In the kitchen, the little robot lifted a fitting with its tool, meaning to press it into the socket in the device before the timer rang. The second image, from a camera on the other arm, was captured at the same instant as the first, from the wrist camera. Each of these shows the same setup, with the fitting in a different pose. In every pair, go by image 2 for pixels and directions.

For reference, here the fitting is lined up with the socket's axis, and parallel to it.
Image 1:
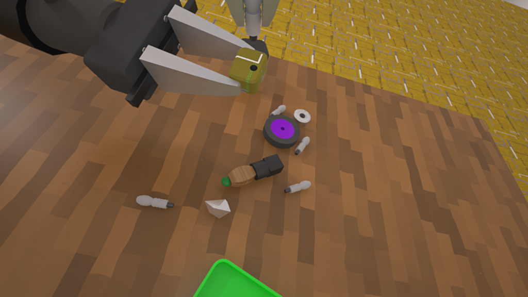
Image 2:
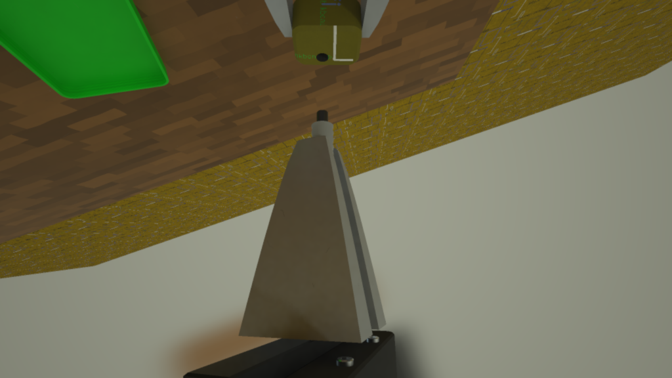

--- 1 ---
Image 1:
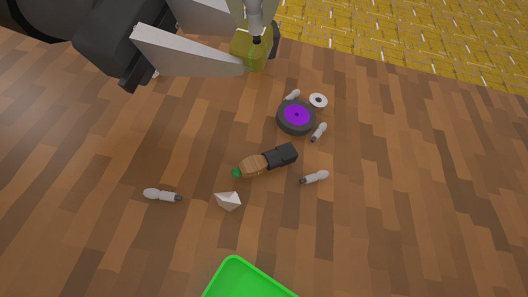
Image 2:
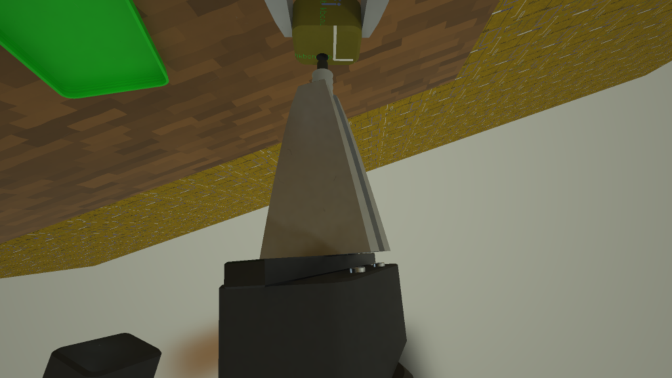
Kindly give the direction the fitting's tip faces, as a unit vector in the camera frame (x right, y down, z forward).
[-0.01, -0.96, 0.28]

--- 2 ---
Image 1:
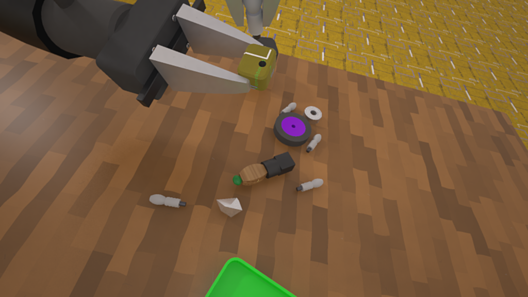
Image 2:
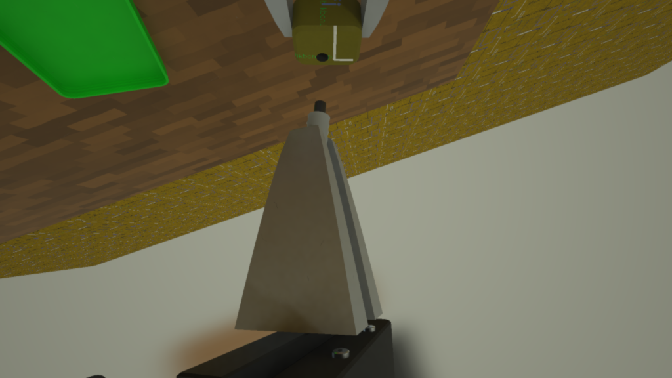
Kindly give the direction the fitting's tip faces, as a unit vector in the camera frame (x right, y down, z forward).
[0.09, -0.96, 0.28]

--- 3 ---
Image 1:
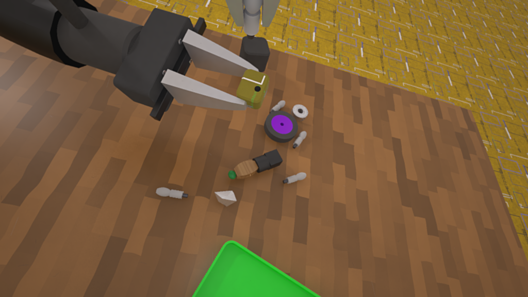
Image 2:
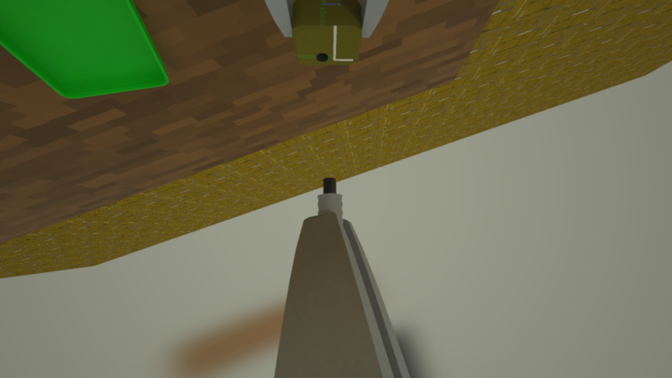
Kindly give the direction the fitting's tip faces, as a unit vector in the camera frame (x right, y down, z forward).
[-0.03, -0.97, 0.23]
